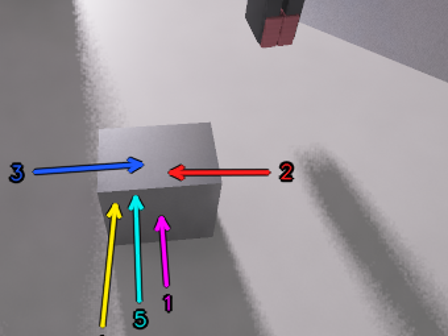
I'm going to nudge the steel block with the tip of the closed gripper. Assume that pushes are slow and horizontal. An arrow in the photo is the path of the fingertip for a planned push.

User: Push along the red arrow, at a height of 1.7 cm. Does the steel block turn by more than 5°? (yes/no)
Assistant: yes

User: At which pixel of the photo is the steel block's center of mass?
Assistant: (159, 185)

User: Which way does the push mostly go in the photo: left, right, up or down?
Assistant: left

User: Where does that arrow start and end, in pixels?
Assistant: From (267, 172) to (171, 172)
